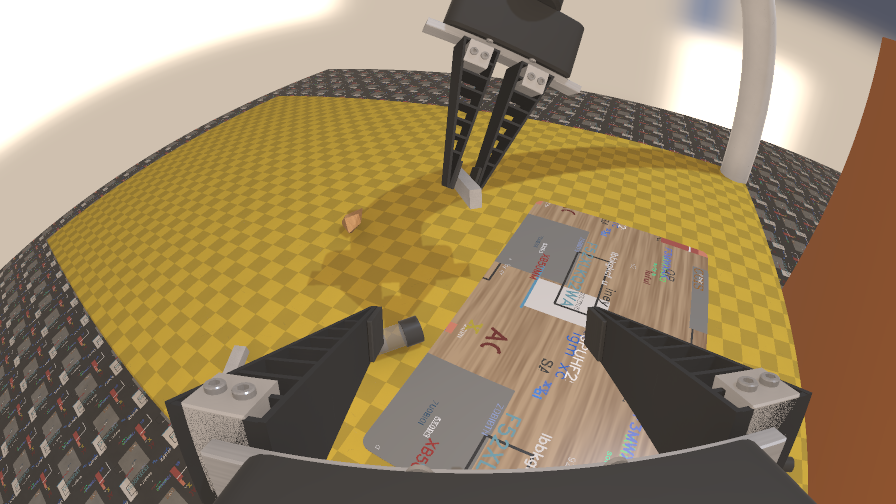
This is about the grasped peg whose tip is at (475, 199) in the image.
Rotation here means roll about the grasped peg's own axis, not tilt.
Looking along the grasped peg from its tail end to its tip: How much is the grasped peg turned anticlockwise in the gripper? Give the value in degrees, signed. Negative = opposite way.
-26
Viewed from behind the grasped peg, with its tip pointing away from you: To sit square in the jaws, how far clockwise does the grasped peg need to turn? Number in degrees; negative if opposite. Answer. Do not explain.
-26
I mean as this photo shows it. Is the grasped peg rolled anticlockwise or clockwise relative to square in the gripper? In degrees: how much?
26° anticlockwise
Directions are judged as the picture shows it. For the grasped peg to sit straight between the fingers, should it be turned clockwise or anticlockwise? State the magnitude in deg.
26° clockwise
